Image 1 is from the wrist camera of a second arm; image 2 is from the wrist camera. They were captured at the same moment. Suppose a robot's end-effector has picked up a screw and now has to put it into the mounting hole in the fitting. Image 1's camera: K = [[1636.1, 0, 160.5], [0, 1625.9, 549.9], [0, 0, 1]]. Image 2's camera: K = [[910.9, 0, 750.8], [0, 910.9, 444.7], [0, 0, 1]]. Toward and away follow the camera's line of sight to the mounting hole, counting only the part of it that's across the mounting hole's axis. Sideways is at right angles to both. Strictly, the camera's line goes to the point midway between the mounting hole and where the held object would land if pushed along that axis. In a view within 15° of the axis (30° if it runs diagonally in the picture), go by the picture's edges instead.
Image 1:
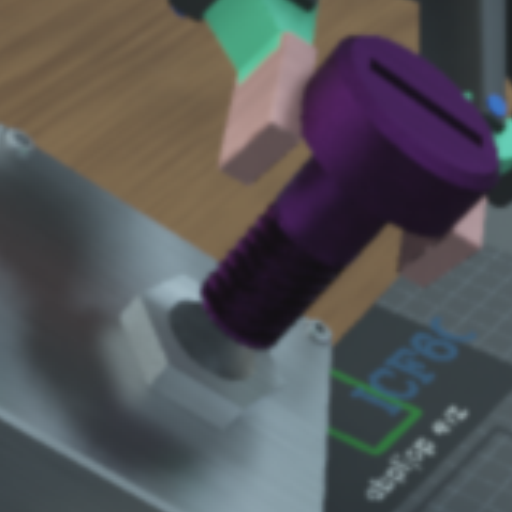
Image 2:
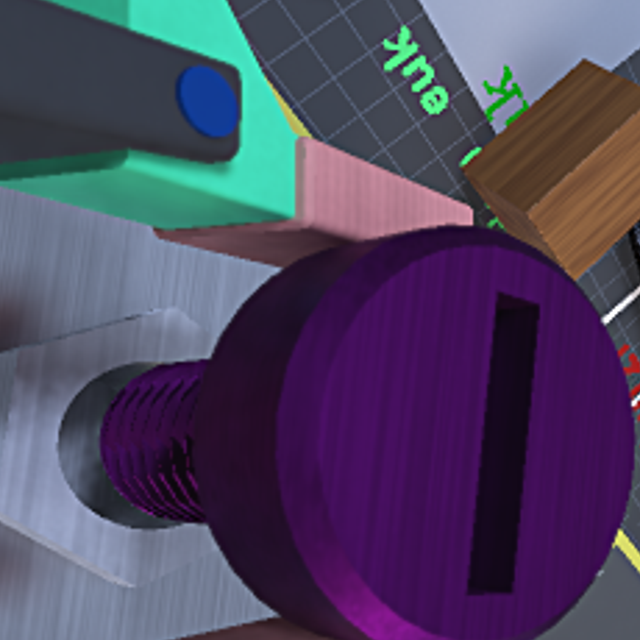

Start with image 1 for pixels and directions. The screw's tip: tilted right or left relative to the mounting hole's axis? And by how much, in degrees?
0°
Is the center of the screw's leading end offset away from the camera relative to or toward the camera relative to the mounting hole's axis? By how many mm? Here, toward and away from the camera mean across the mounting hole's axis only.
Away, 0.2 mm
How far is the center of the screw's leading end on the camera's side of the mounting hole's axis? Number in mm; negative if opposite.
-0.2
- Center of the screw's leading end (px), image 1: (237, 315)
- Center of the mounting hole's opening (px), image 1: (212, 340)
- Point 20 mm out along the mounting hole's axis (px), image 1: (271, 273)
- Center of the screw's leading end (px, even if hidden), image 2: (187, 442)
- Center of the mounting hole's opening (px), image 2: (157, 445)
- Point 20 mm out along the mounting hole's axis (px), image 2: (237, 446)
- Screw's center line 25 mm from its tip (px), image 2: (298, 442)
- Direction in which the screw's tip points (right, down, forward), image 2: [-0.83, 0.00, 0.56]
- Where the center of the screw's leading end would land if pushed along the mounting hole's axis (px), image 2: (157, 442)
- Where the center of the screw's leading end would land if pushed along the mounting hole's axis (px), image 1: (214, 340)
